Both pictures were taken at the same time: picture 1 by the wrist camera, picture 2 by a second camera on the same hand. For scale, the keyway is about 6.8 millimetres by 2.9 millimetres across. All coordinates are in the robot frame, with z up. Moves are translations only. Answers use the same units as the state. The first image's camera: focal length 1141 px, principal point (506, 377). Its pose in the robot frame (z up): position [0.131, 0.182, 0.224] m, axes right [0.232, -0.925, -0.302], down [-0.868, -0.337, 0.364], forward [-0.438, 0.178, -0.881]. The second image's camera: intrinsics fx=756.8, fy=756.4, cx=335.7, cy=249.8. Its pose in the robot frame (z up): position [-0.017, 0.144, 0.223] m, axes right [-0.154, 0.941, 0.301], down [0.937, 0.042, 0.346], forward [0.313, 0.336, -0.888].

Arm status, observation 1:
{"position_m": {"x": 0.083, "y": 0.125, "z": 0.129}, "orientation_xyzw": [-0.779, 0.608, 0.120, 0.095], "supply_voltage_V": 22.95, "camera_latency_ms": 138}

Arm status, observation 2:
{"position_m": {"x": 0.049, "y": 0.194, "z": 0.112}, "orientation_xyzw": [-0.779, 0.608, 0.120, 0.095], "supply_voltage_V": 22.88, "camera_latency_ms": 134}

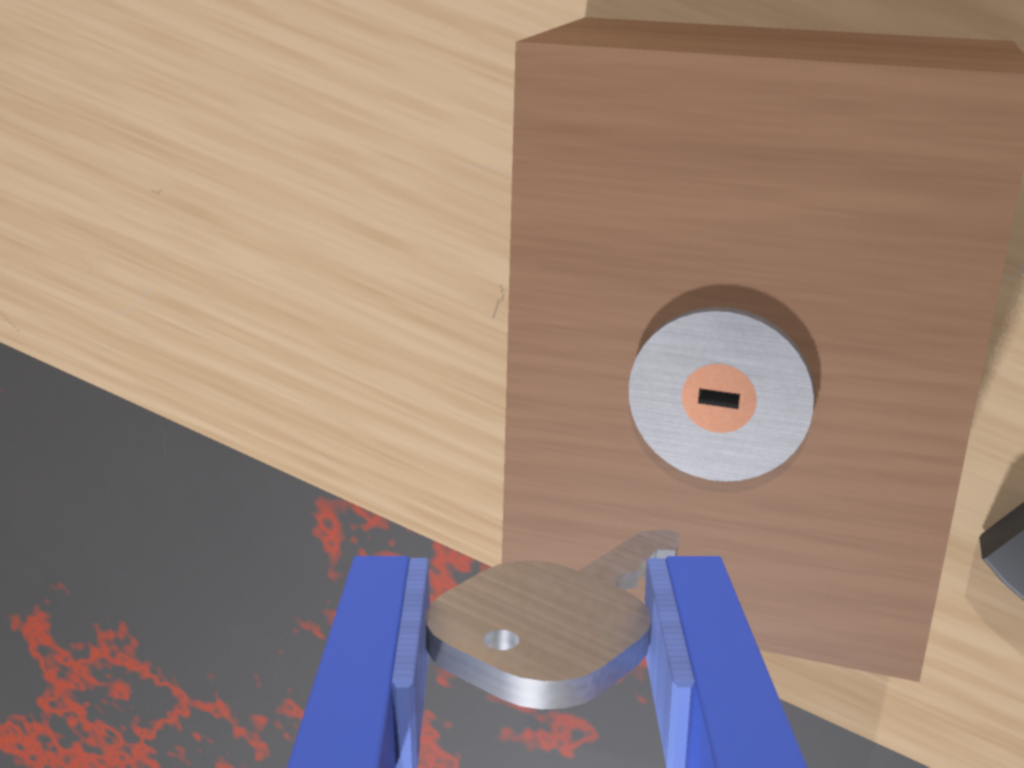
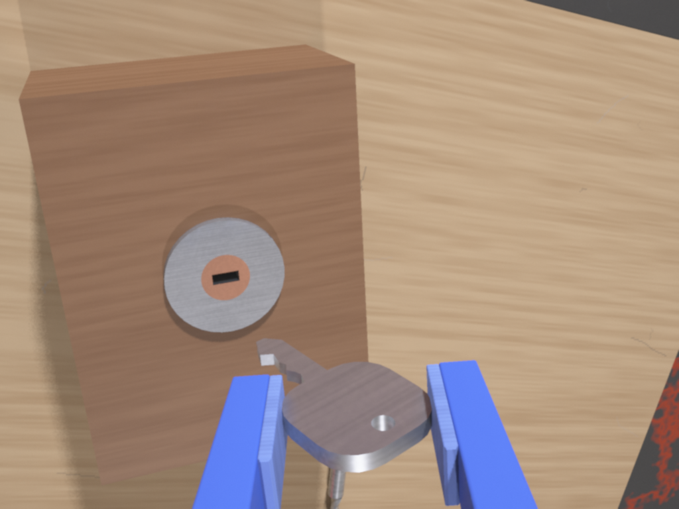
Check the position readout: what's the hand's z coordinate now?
0.112 m
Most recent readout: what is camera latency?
134 ms
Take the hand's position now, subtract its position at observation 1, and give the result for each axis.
{"x": -0.034, "y": 0.069, "z": -0.017}
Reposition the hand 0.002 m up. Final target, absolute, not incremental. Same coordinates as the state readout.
{"x": 0.049, "y": 0.194, "z": 0.114}
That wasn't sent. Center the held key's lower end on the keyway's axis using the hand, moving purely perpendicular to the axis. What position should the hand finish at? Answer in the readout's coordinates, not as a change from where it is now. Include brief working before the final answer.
Now at {"x": 0.049, "y": 0.194, "z": 0.112}
Move by {"x": 0.003, "y": 0.001, "z": 0.000}
x: 0.049 + 0.003 = 0.052
y: 0.194 + 0.001 = 0.195
z: 0.112 + 0.000 = 0.112
Final answer: {"x": 0.052, "y": 0.195, "z": 0.112}
